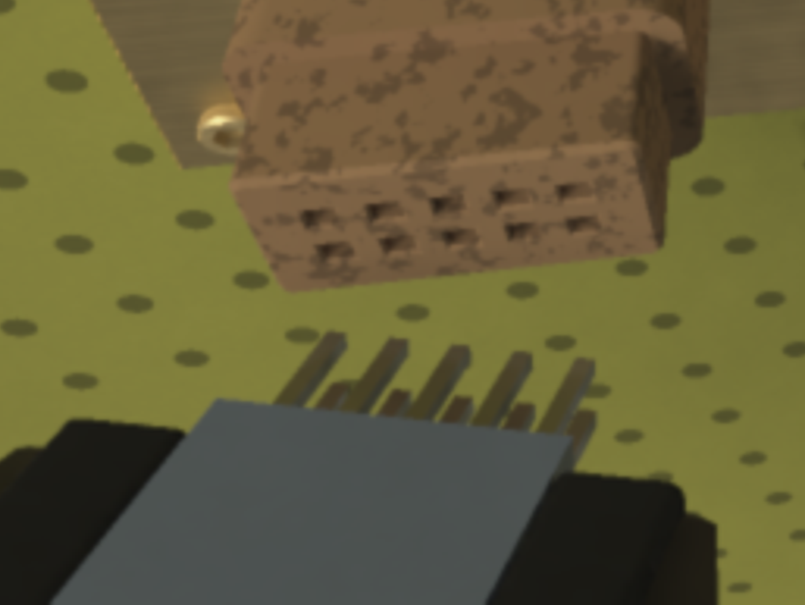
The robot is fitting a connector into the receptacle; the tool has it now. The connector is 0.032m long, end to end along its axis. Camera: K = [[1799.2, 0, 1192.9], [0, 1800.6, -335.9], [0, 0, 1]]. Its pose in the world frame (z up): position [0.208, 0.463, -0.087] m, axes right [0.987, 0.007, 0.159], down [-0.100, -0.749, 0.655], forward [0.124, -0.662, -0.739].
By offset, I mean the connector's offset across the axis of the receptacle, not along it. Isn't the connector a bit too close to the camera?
No
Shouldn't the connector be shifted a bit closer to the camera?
Yes
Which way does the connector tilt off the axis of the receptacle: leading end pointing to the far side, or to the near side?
far side
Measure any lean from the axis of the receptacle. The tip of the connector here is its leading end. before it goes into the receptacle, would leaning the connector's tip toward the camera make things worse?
no
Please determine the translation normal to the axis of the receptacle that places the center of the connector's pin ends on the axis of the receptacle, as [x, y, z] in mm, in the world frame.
[-1.0, 2.2, 0.0]
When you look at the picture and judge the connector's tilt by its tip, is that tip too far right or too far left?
The tip is too far right.
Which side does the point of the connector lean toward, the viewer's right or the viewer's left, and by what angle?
The viewer's right, 18°
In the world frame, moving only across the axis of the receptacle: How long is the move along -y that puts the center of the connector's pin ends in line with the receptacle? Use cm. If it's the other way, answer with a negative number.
-0.2
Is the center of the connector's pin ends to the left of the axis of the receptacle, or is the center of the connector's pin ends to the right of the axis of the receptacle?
right
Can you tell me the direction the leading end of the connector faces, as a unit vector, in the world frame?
[0.20, -0.39, -0.90]
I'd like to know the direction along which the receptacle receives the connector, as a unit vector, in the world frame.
[0.00, 0.00, -1.00]
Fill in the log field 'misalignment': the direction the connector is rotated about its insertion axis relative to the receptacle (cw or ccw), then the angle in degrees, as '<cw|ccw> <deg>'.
cw 2
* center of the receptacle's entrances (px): x=456, y=222
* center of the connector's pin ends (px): x=463, y=378
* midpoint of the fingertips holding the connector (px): x=383, y=530
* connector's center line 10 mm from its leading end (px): x=376, y=515
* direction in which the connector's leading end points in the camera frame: [0.06, -0.32, 0.95]
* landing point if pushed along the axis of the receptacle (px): x=483, y=240
